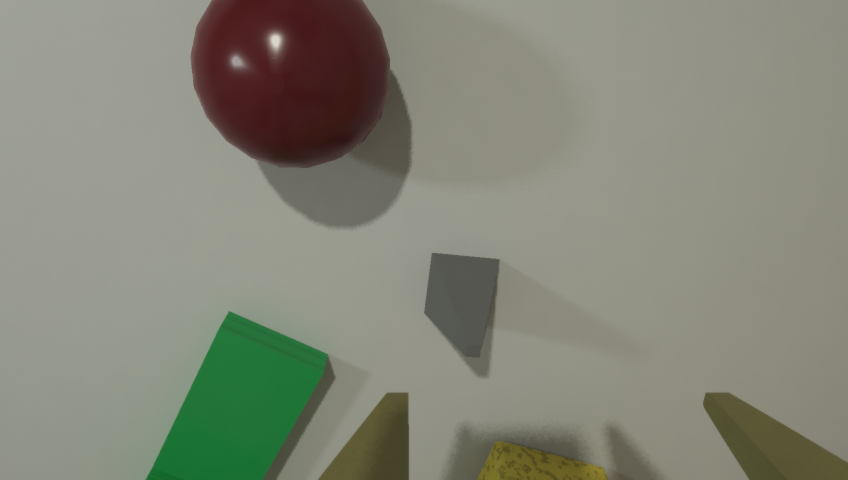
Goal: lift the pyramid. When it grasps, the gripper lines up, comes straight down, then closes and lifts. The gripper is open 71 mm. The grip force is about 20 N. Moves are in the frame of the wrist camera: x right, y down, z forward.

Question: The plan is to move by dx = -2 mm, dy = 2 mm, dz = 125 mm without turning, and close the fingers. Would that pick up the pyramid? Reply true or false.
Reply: true

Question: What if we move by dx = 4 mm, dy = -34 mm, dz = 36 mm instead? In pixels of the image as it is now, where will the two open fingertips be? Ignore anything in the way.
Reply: (424, 251) and (659, 253)

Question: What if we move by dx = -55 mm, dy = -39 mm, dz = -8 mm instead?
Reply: (158, 234) and (478, 237)
